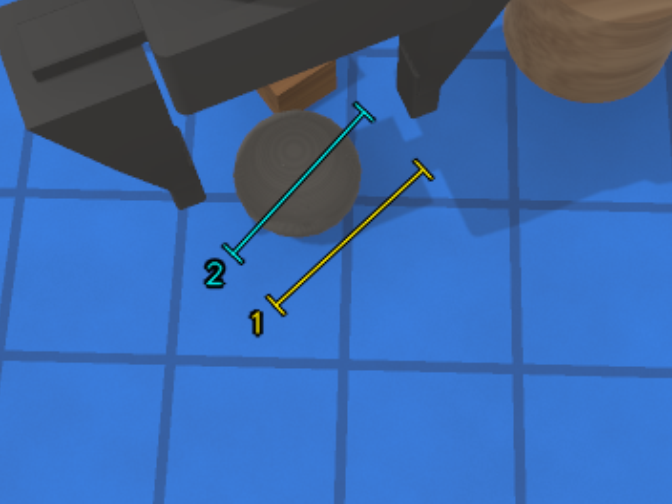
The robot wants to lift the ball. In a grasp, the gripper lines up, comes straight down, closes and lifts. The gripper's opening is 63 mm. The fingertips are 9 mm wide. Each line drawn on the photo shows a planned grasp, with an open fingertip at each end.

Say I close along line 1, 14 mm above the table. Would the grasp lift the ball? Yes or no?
No
